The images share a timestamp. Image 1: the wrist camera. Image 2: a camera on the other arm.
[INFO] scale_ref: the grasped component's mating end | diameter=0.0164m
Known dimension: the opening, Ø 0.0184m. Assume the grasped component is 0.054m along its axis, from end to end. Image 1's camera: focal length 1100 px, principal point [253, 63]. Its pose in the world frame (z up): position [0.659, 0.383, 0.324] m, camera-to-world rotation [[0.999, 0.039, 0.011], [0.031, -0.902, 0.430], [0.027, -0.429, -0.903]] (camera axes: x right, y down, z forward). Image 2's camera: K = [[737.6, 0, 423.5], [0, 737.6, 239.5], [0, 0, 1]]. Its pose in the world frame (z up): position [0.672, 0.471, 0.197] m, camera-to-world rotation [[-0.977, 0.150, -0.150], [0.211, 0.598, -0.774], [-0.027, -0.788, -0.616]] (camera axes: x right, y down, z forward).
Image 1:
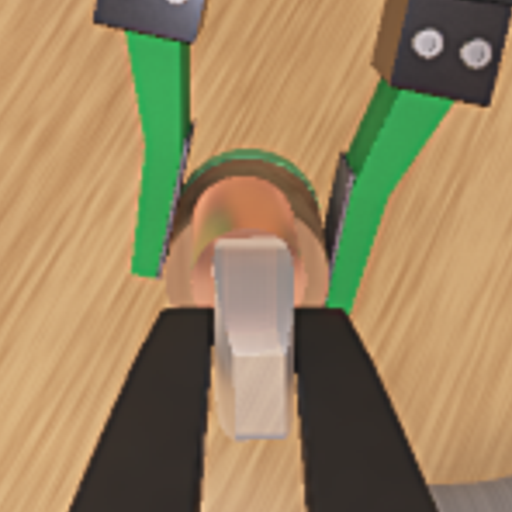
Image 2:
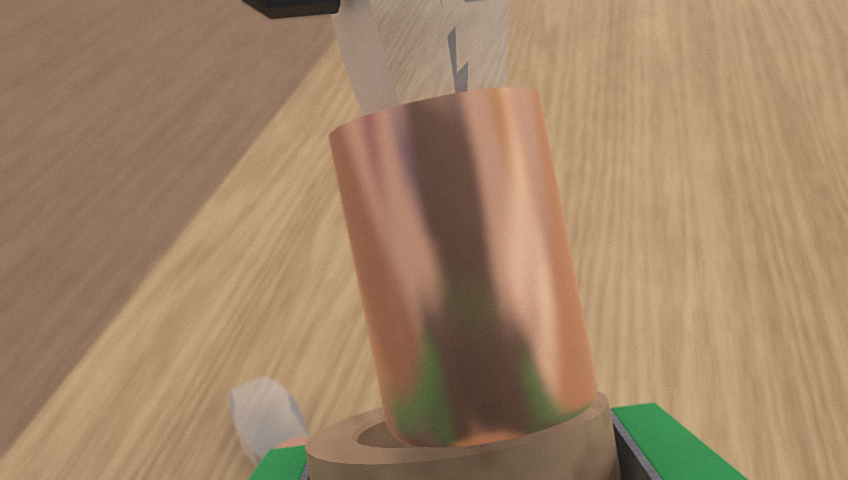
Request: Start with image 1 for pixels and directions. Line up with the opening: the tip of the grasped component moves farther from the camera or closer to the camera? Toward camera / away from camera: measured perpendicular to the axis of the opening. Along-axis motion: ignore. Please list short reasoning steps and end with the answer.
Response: Image 1: leading end at [242, 221], opening at [247, 279]
Image 2: leading end at [492, 412], opening at [455, 417]
Let g be the gap along the axis, d the offset away from image 1's camera, and s the offset to the right in image 1
s ≈ -0.9 mm
In image 1 it looks -9.2 mm out along the axis: 0.44 g + 0.9 d = -9.2
In image 2 it looks -0.1 mm out along the axis: 0.98 g + 0.2 d - 0.04 s = -0.1
Solving: g = 2.2 mm, d = -11.3 mm
Answer: Farther

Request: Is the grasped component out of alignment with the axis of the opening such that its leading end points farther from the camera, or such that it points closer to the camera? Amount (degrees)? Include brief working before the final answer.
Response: Leading end at [242, 221]
50 mm back along its center line: [258, 378]
If it were straight, that would be at [238, 389]
The difference has a component of 11.3 px closer to the camera
At about 7.45 px/mm, that's 11.3 / 7.45 = 1.5 mm
Its tail end leans asin(1.5 / 50) = 2° that way, so its leading end points farther from the camera
Answer: 2° farther

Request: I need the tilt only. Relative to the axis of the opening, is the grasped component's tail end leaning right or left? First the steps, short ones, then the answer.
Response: Leading end at [242, 221]
50 mm back along its center line: [258, 378]
If it were straight, that would be at [238, 389]
The difference has a component of 19.2 px right
At about 8.39 px/mm, that's 19.2 / 8.39 = 2.3 mm
Its tail end leans asin(2.3 / 50) = 3° that way, so its leading end points left
Answer: Right

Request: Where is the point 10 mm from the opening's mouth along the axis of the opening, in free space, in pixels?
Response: [246, 307]

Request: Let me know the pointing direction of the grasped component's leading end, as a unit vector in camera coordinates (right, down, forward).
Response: [-0.05, -0.23, 0.97]

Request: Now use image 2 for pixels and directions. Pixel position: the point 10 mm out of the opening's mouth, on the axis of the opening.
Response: [438, 309]

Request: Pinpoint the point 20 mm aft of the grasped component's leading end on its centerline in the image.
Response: [441, 157]

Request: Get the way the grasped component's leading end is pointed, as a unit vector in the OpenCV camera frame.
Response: [0.20, 0.98, 0.00]

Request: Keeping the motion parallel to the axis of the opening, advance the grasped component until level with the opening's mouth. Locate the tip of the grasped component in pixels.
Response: [497, 441]

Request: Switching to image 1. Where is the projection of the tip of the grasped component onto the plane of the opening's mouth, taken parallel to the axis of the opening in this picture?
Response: [242, 216]
